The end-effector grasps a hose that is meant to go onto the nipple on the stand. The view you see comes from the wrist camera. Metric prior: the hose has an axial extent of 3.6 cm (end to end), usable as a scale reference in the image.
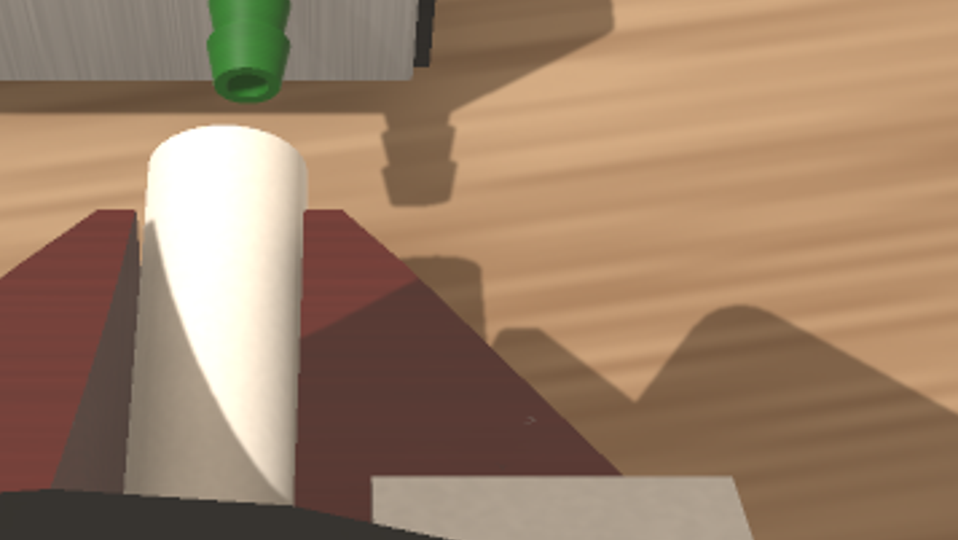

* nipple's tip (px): [247, 85]
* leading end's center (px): [228, 168]
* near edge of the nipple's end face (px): [248, 67]
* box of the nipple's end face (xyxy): [214, 67, 280, 103]
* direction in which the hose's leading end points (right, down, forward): [0.01, -0.82, 0.57]
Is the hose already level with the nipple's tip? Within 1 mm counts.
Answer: no
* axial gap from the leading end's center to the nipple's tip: 8 mm
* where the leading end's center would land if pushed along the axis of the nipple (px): [230, 84]
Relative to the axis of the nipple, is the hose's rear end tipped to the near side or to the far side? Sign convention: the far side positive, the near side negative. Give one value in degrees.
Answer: -3.9
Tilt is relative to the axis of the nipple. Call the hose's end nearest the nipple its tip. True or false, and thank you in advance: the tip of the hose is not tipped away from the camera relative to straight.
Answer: False
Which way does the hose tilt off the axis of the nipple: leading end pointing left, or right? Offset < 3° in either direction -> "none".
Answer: none
